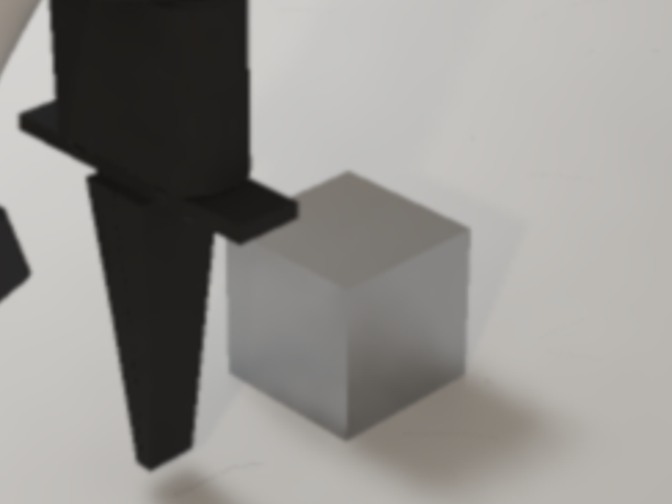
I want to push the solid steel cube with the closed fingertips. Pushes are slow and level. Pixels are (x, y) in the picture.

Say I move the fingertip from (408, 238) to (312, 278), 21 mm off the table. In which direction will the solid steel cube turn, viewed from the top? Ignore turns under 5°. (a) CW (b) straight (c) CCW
c
